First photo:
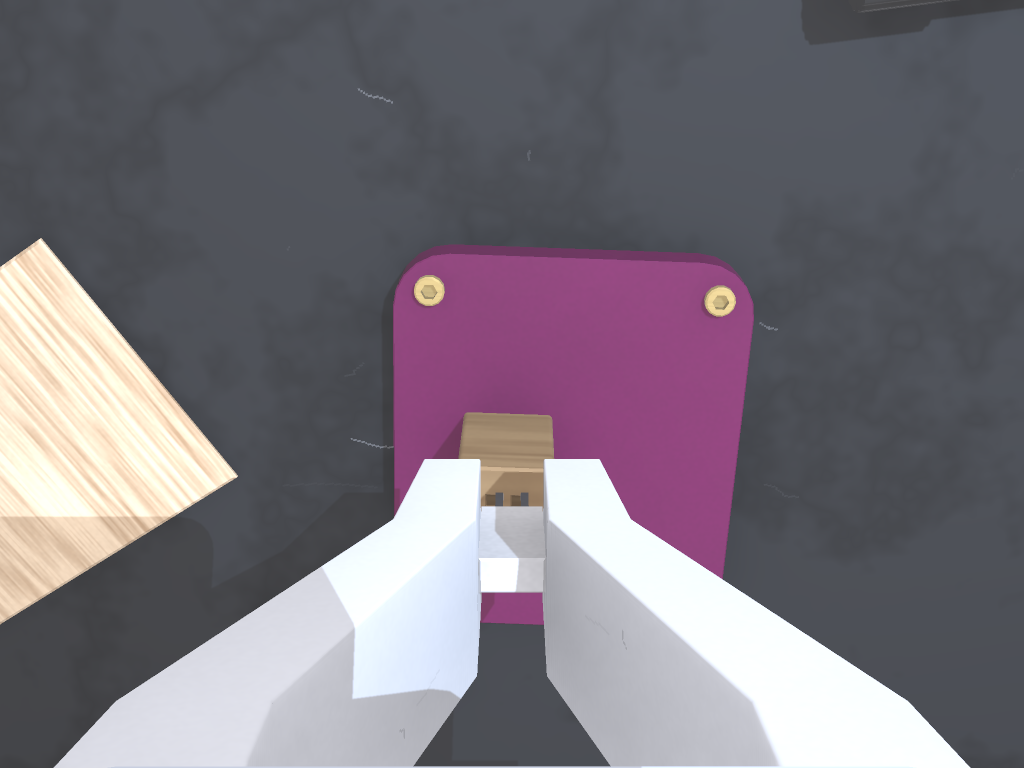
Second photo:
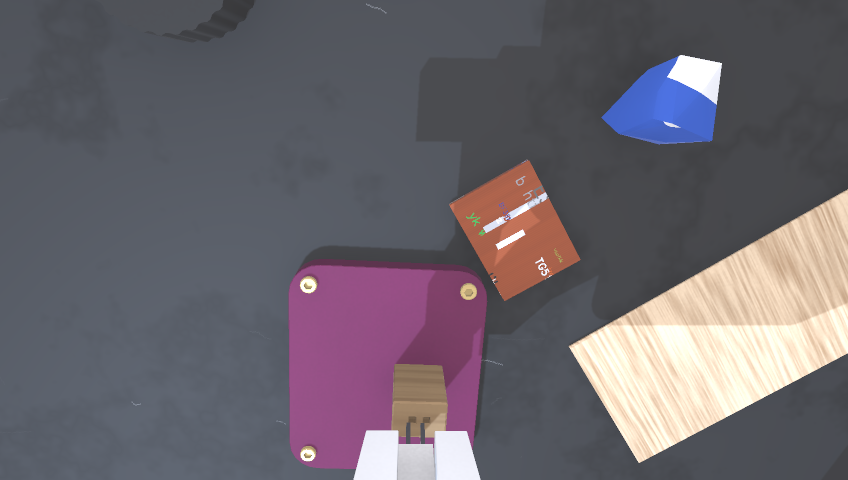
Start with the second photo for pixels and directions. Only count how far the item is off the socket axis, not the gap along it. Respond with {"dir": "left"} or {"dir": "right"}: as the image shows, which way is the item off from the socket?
{"dir": "left"}

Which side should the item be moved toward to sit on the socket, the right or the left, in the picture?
right

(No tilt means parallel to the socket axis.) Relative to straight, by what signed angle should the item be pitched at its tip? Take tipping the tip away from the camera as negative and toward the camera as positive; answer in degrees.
-6°

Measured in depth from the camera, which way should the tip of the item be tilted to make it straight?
Away from the camera

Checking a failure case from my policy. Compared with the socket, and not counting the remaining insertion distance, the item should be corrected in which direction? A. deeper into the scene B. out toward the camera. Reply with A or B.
B

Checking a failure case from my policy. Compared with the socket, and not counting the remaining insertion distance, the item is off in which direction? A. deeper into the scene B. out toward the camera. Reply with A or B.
A
